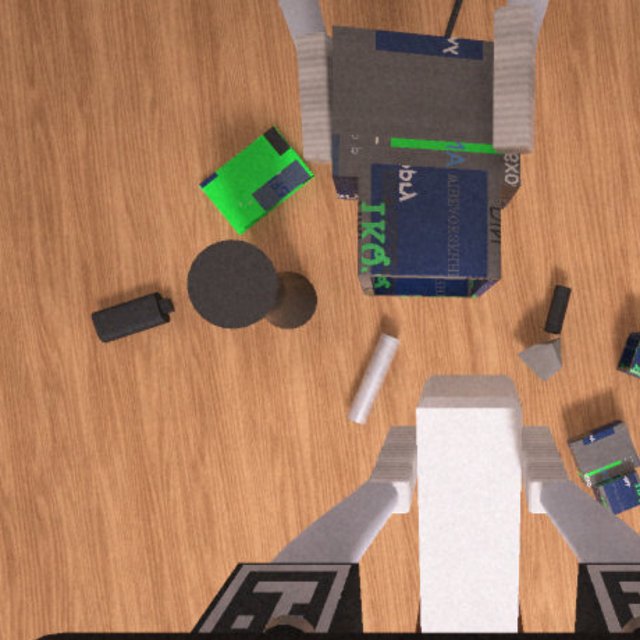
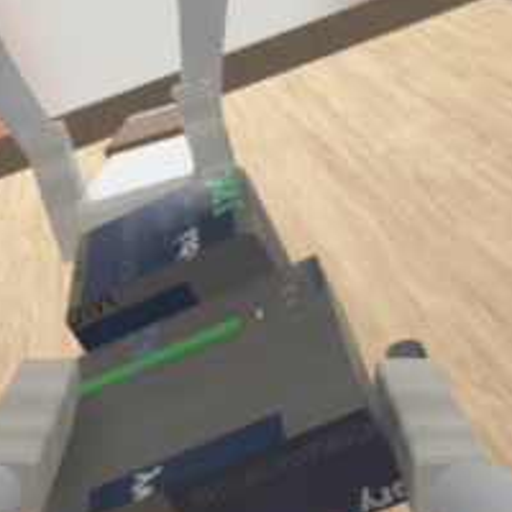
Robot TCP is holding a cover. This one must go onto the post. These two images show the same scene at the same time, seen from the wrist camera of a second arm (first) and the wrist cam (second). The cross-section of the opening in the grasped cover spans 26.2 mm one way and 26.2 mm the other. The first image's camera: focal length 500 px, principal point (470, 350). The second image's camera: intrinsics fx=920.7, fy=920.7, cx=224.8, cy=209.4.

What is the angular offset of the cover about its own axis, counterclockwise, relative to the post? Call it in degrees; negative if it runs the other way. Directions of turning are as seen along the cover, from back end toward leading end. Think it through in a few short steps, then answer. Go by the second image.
Across its leading end, its midline runs from (116, 307) to (278, 235)
Matched to the post, that would run from (110, 296) to (283, 247)
So it's rolled about 9° counterclockwise
Answer: 9

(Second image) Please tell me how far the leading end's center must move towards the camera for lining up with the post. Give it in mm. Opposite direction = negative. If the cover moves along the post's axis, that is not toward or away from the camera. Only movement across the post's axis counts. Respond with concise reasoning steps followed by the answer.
The second image: leading end at (196, 272), post at (150, 249)
The first image: leading end at (426, 288), post at (469, 385)
Let g be the gap along the axis, d the offset away from the second image's camera, and s the offset to the right in the second image
s ≈ 9.3 mm
In the second image it looks 1.4 mm out along the axis: 0.28 g + 0.96 d - 0.09 s = 1.4
In the first image it looks 23.9 mm out along the axis: 0.96 g + 0.24 d + 0.13 s = 23.9
Solving: g = 24.9 mm, d = -4.9 mm
Answer: -4.9

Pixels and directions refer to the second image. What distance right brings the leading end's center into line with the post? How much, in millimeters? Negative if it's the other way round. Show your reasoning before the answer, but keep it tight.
Leading end at (196, 272), post at (150, 249)
Gap along the axis ≈ 24.7 mm
Pushed straight on, it lands at (200, 236)
Its miss has a component of 46.5 px right
Scale that way ≈ 4.98 px/mm
Offset = 46.5 / 4.98 = 9.3 mm
Answer: -9.3

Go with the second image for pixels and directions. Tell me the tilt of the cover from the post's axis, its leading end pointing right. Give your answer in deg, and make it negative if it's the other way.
-7

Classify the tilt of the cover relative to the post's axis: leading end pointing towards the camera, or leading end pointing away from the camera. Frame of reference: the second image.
towards

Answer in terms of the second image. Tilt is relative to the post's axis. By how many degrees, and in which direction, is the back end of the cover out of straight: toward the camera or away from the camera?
12°, away from the camera

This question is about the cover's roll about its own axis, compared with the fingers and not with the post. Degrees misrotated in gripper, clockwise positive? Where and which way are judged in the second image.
-25°

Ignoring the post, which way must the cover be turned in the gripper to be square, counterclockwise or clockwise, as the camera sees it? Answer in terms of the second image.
It must be turned clockwise in the gripper.
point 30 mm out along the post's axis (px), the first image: (469, 266)
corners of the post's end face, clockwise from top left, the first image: (431, 375), (507, 375), (513, 397), (425, 397)
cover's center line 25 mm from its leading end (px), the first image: (426, 187)
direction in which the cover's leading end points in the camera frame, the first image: [0.00, 1.00, -0.04]
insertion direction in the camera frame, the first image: [0.00, 0.98, 0.20]
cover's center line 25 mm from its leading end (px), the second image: (203, 356)
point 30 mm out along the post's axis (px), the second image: (135, 296)
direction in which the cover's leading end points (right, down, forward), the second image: [-0.07, -0.44, 0.89]
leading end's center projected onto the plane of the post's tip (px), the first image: (428, 385)

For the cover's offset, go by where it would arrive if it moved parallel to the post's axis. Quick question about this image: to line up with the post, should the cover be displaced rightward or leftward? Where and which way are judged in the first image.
It should be displaced rightward.

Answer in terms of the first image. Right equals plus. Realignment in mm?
10.5 mm

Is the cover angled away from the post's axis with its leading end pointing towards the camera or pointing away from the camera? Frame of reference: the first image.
towards
